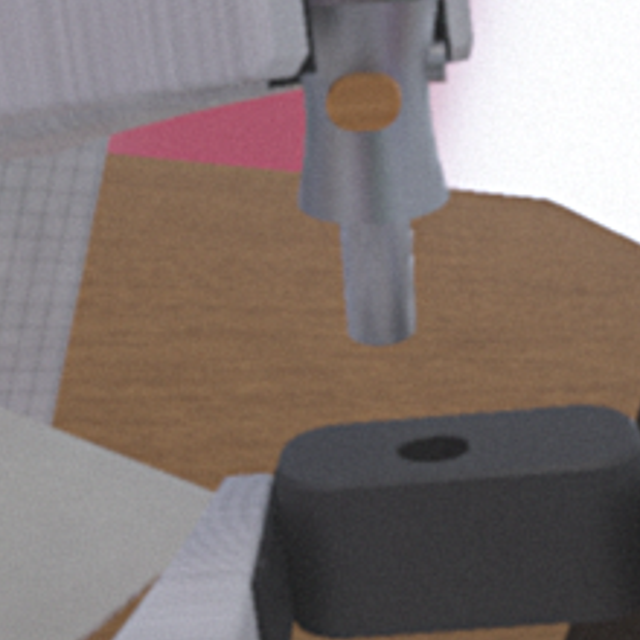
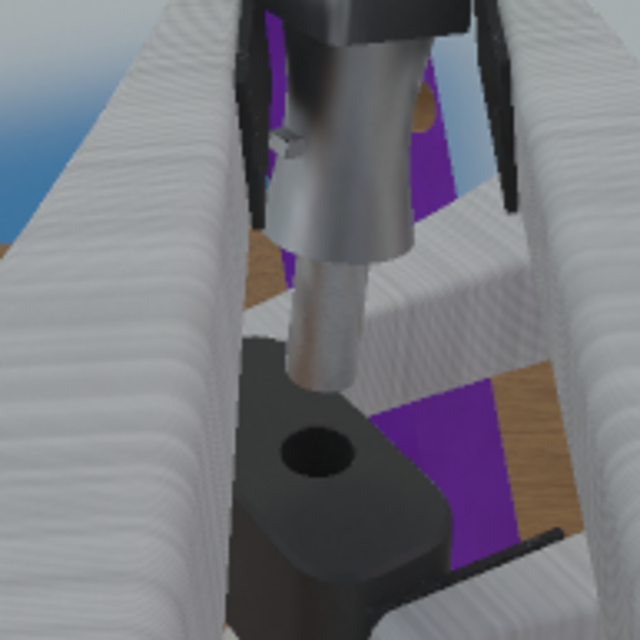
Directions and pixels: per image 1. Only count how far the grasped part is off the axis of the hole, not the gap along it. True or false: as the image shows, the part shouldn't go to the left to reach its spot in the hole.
True
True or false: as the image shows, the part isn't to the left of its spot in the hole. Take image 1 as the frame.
False
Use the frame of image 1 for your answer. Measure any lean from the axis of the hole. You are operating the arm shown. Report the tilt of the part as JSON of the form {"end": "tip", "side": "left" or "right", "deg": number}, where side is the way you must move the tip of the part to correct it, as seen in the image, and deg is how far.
{"end": "tip", "side": "right", "deg": 2}
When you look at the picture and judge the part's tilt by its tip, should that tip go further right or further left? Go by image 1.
The tip should go further right.
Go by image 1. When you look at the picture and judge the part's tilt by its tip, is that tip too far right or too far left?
The tip is too far left.
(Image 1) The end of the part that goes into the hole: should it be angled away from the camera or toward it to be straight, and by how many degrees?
Toward the camera, 9°
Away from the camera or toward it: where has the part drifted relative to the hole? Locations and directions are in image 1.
Away from it
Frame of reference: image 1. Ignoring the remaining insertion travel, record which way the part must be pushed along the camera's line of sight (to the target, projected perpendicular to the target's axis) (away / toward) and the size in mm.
Toward, 2.6 mm
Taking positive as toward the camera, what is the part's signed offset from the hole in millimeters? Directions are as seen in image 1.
-2.6 mm
